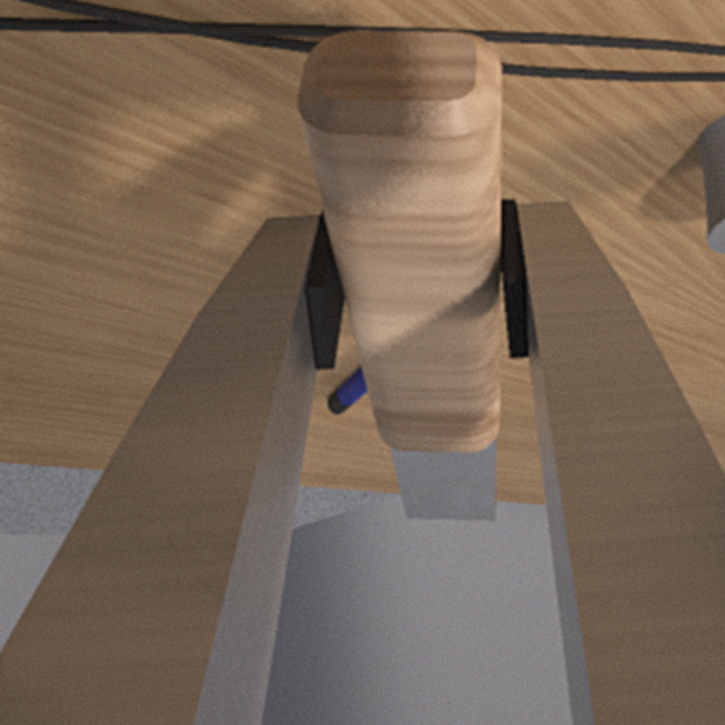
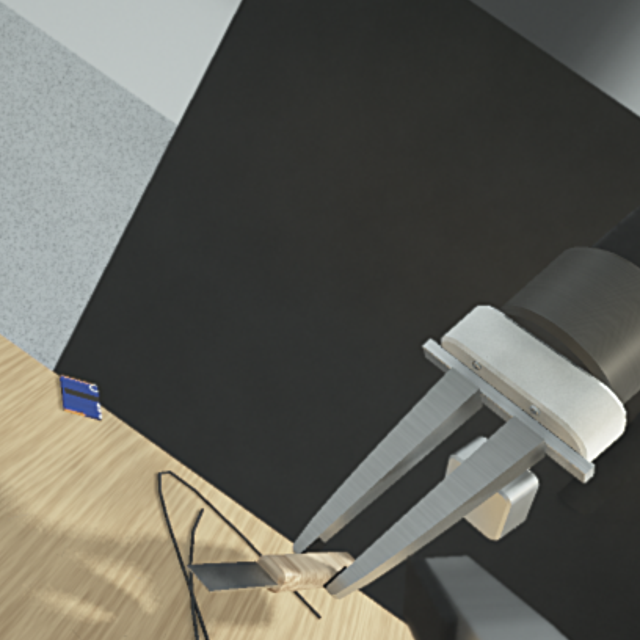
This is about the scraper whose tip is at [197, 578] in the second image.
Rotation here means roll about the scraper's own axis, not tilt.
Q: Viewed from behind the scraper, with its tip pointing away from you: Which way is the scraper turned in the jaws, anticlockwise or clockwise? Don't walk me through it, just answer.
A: Clockwise

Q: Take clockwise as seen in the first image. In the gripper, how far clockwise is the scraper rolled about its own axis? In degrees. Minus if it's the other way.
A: 5

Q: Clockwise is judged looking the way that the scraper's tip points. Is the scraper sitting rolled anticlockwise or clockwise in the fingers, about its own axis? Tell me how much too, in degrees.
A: Clockwise, 5 deg

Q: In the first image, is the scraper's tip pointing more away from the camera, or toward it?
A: Away

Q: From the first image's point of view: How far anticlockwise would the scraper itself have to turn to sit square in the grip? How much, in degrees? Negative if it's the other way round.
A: 5
